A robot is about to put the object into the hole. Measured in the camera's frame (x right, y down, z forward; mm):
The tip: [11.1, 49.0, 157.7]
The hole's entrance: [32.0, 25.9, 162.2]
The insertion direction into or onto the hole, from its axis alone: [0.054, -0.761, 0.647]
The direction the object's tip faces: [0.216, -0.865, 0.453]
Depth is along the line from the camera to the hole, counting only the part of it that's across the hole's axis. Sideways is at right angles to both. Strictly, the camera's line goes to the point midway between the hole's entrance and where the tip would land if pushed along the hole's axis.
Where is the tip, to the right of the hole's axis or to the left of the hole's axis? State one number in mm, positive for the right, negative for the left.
-21.0
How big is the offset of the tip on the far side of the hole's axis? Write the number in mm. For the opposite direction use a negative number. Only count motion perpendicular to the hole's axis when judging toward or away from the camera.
9.0
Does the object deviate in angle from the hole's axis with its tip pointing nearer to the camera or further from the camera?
nearer
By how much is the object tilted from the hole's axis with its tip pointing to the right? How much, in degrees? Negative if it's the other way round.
11
